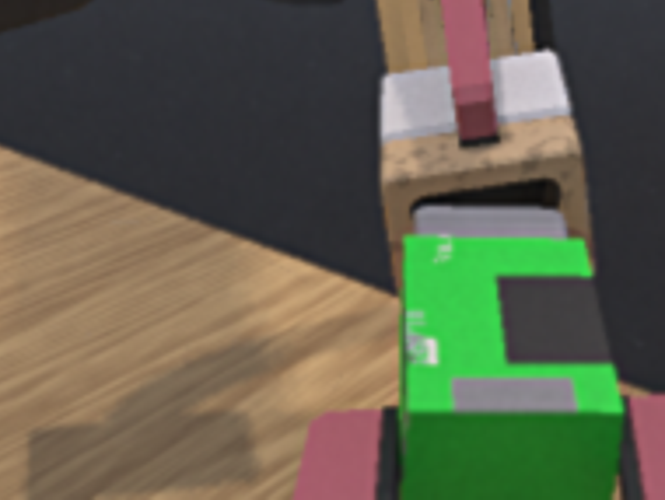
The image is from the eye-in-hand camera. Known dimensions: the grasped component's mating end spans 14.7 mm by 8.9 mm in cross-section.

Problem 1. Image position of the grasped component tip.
(485, 247)
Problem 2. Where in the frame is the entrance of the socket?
(489, 230)
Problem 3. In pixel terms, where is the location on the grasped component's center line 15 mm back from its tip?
(498, 356)
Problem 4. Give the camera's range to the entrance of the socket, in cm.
15.3 cm
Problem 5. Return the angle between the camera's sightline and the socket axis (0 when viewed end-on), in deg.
34
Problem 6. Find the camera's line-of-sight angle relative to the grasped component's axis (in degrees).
35
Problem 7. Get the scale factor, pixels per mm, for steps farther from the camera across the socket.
8.4
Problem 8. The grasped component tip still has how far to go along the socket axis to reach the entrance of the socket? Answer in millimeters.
12.2 mm
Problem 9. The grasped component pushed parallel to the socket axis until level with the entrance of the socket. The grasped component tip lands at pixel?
(477, 175)
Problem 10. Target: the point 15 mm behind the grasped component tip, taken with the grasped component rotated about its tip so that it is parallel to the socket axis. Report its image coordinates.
(498, 356)
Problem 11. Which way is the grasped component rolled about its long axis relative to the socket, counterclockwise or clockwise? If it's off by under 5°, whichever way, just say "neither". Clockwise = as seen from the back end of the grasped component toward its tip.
clockwise
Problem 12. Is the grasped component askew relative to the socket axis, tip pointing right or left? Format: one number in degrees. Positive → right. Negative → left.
0
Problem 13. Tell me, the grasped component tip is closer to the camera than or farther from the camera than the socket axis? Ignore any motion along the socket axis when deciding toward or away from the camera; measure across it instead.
closer
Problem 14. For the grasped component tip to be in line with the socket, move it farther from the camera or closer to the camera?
farther
